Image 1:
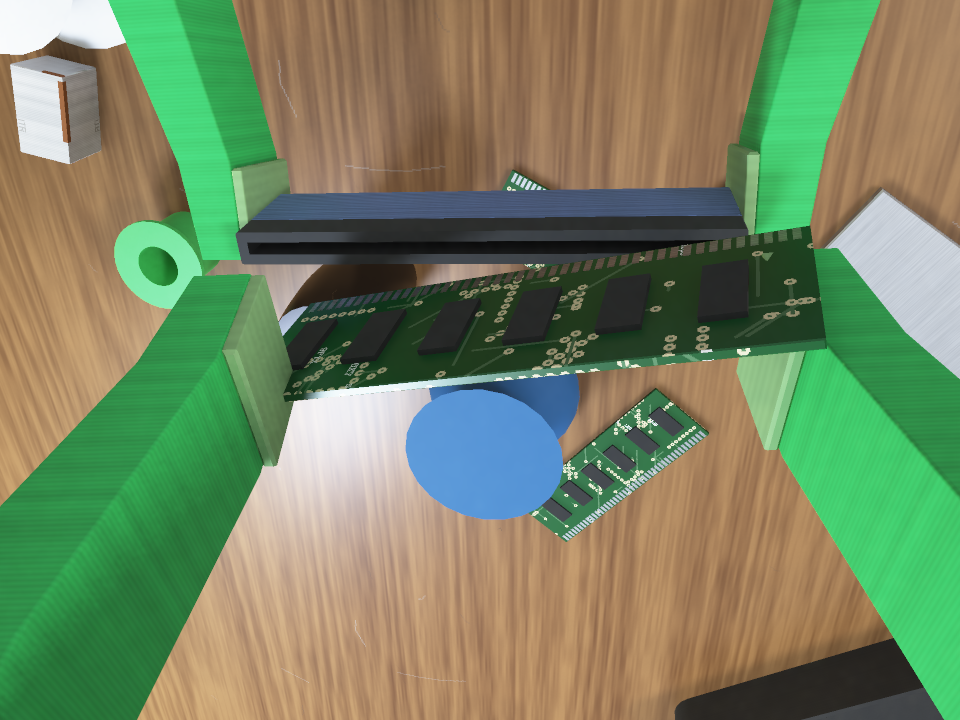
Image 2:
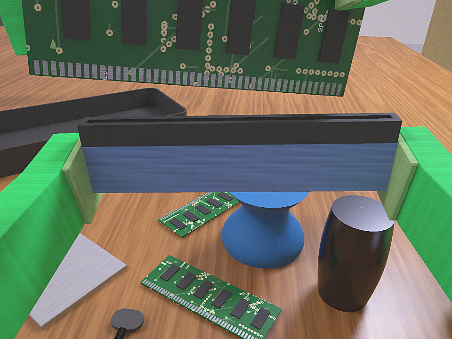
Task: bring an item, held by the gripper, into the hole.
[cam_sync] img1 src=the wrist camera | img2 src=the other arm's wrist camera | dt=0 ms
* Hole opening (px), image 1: (480,247)
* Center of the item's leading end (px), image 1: (529,273)
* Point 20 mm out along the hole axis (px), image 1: (463,293)
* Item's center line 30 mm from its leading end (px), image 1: (483,374)
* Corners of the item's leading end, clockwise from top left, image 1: (320,301), (794,227), (795,236), (324,308)
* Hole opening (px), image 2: (236,119)
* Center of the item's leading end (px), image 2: (201,86)
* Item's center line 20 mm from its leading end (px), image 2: (208,11)
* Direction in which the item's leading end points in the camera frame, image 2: [-0.11, 0.90, 0.41]
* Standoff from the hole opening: 9.8 mm
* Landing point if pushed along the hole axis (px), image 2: (203,118)
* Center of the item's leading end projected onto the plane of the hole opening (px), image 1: (533,251)
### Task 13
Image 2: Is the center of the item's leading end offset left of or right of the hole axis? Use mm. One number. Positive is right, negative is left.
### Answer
-9.9
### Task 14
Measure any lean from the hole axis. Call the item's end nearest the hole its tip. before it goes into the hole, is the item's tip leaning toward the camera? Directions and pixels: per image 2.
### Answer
yes
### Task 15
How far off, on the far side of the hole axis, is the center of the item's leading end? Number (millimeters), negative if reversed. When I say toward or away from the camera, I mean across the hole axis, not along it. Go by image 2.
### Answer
1.4
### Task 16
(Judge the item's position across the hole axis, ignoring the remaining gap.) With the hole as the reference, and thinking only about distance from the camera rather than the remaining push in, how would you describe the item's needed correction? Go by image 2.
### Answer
Closer to the camera
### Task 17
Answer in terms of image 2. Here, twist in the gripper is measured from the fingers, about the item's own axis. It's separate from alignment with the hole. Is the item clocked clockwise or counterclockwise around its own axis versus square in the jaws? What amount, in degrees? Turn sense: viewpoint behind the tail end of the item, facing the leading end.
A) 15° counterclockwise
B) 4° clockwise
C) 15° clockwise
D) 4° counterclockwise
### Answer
A
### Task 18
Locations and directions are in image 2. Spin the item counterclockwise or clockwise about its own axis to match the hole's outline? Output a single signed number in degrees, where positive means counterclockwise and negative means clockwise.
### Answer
-13
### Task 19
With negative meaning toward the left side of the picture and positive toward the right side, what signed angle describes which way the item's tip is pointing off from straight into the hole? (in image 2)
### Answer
-8°
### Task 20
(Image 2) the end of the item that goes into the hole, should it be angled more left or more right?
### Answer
right
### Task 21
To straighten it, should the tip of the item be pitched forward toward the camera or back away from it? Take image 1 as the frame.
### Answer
The tip should be pitched back away from the camera.
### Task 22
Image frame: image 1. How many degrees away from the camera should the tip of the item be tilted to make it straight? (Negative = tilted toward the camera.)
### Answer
8°
